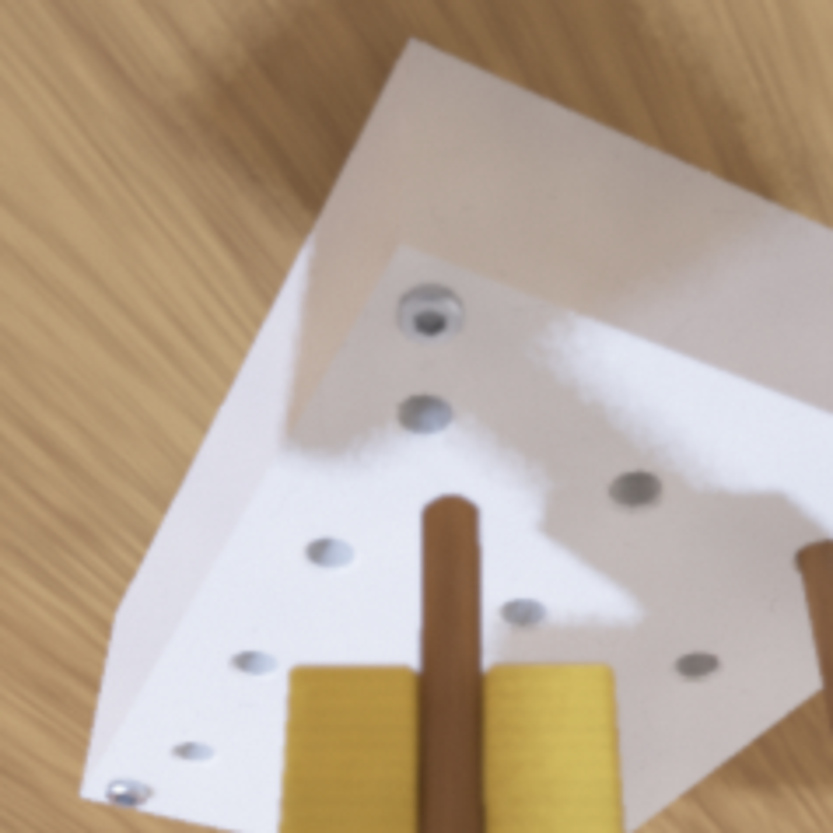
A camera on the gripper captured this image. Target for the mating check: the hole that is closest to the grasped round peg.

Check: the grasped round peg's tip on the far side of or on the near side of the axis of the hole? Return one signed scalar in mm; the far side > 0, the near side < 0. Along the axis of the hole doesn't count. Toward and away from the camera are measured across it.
-6.6
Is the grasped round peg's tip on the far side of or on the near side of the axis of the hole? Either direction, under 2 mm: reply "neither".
Near side
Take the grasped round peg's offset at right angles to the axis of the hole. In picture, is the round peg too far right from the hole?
Yes
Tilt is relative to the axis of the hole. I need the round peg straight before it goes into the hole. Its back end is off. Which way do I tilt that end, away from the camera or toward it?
Toward the camera.
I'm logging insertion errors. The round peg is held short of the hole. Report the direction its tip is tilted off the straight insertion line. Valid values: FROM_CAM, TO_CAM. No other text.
TO_CAM
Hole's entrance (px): [424, 419]
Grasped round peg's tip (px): [451, 503]
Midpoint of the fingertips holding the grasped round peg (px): [451, 682]
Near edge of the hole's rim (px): [424, 398]
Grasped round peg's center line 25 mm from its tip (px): [451, 772]
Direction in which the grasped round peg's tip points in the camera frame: [0.00, -0.86, 0.51]
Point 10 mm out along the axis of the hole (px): [422, 495]
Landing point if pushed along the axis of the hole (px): [452, 370]
